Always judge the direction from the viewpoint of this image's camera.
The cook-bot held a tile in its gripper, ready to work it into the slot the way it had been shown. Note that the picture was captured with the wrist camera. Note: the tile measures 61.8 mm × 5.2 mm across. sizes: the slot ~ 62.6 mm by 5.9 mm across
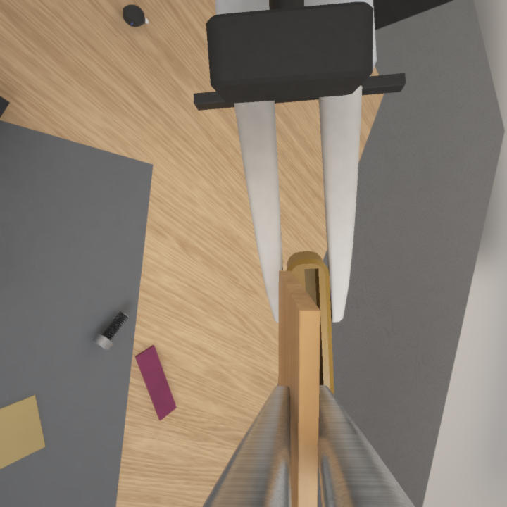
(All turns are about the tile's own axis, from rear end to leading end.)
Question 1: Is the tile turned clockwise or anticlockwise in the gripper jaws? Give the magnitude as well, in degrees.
clockwise, 3°

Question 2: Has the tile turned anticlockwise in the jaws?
no
